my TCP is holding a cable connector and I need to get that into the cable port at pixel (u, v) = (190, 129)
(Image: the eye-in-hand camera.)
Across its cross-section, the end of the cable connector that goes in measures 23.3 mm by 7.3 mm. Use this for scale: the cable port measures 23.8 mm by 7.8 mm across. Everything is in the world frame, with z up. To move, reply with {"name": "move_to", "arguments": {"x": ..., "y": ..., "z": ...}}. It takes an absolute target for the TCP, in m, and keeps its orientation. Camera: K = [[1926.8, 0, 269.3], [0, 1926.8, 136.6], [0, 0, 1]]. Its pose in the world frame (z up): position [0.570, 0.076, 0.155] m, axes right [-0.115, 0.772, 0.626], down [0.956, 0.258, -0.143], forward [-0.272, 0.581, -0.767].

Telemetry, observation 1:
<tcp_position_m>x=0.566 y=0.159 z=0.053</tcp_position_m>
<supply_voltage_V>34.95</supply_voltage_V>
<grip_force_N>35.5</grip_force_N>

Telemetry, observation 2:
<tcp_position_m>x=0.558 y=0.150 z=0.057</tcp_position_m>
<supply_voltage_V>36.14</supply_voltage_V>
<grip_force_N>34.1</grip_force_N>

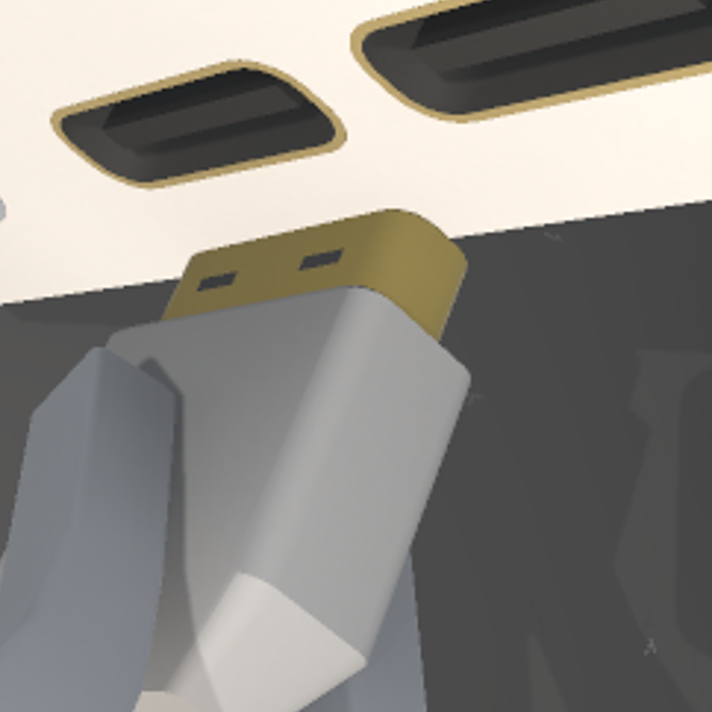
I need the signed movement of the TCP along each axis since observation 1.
x=-0.008 y=-0.009 z=0.004
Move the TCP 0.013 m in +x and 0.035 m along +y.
{"name": "move_to", "arguments": {"x": 0.571, "y": 0.185, "z": 0.057}}
